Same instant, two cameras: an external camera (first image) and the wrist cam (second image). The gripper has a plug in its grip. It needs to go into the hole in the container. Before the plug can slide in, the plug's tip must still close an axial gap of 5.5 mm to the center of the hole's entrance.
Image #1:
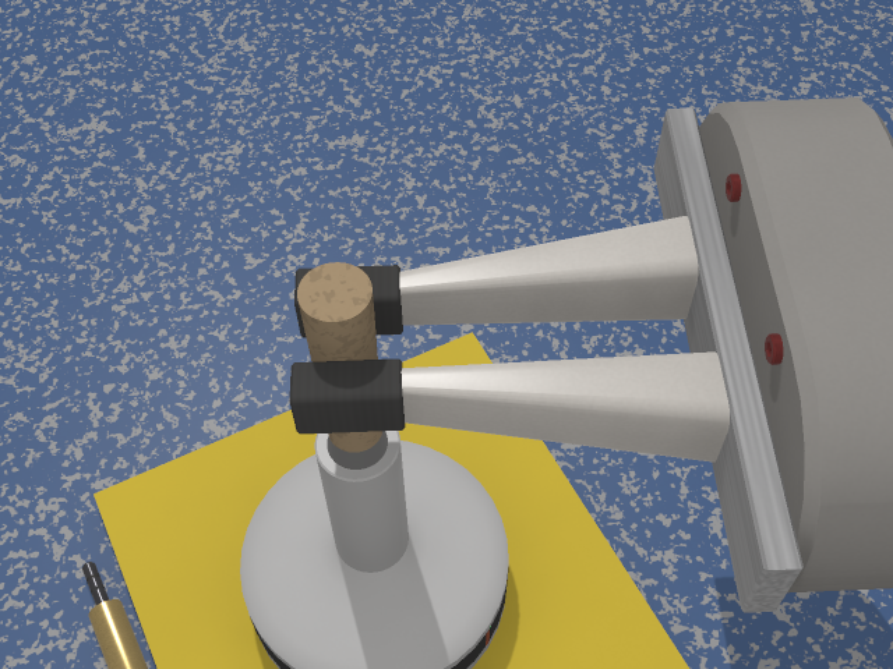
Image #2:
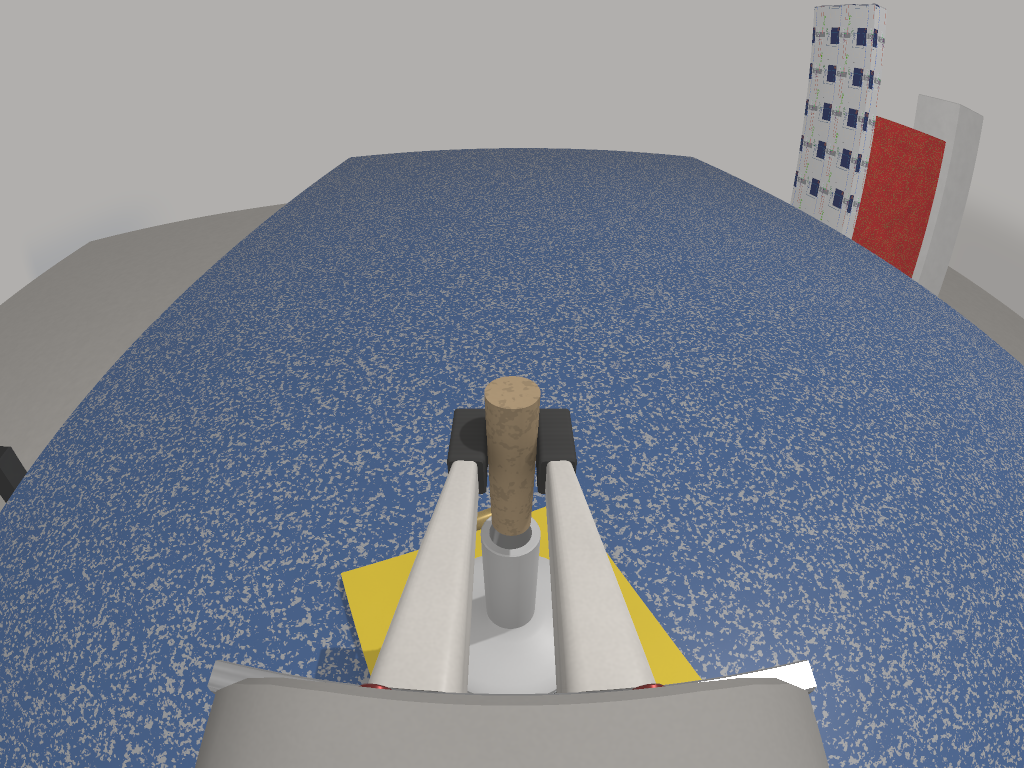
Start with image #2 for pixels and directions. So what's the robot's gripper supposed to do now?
It's lined up and straight, so push it straight in.
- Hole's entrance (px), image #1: (357, 442)
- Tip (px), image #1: (355, 428)
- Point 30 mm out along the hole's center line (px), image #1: (345, 361)
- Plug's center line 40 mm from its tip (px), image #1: (337, 309)
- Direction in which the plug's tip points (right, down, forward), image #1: [0.01, 0.58, 0.82]
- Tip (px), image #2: (511, 520)
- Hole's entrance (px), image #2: (510, 532)
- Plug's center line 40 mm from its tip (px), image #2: (512, 409)
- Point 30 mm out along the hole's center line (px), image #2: (510, 458)
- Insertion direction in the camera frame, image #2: [0.00, 0.82, 0.58]
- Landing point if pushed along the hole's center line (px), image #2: (511, 532)
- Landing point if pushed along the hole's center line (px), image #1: (357, 441)
